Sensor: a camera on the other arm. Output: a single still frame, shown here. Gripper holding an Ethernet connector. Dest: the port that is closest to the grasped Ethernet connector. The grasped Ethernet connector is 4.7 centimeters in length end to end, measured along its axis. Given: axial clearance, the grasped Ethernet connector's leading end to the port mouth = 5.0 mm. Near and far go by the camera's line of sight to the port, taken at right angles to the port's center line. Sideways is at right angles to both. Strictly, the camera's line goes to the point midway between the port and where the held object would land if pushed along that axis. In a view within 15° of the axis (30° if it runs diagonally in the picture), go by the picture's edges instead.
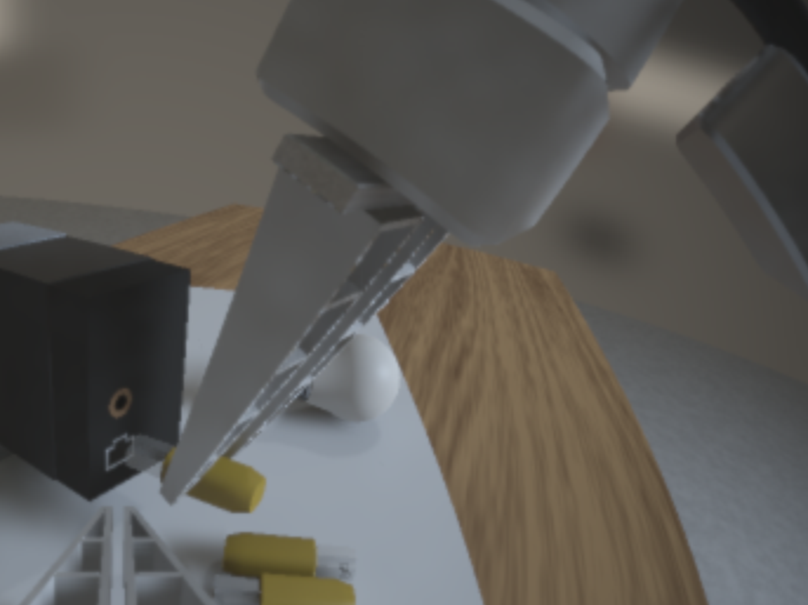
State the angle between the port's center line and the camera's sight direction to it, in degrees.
54°
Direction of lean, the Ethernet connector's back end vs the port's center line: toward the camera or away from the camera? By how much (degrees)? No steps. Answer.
Away, 8°
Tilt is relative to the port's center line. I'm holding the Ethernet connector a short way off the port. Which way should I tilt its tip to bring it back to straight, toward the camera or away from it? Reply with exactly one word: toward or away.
away
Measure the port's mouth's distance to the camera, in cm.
21.5 cm
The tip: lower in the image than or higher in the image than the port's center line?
Higher
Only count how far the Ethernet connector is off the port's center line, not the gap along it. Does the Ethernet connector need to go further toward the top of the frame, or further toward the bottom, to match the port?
Further toward the bottom
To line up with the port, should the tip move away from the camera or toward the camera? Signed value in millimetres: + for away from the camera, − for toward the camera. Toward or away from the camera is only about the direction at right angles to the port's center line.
0
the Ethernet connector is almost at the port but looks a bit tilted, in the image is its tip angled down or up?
its tip is angled down.
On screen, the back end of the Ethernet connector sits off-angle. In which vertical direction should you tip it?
Down
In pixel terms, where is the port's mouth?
(119, 453)
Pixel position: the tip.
(135, 450)
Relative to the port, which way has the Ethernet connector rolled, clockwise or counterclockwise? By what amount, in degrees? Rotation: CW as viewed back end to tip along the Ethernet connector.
Unclear from this view: somewhere between 19° clockwise and 10° counterclockwise. I'd look again from closer, or from another side.
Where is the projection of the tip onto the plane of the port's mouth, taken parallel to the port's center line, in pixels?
(124, 444)
